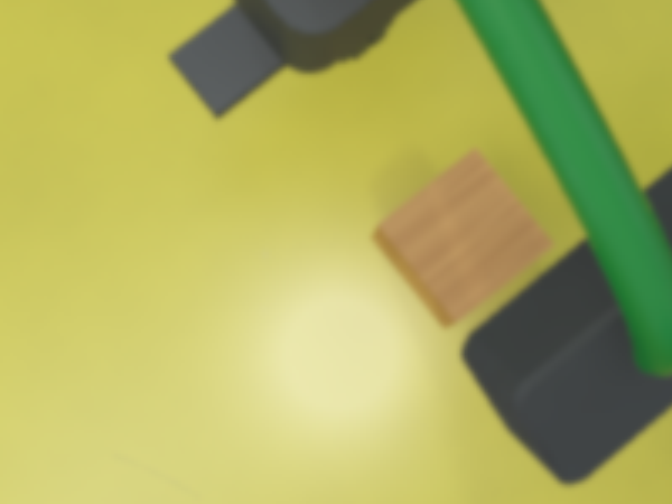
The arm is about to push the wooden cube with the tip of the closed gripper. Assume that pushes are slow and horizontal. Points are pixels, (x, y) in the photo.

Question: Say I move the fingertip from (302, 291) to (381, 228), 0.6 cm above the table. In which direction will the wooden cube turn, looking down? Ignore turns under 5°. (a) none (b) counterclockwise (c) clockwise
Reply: c
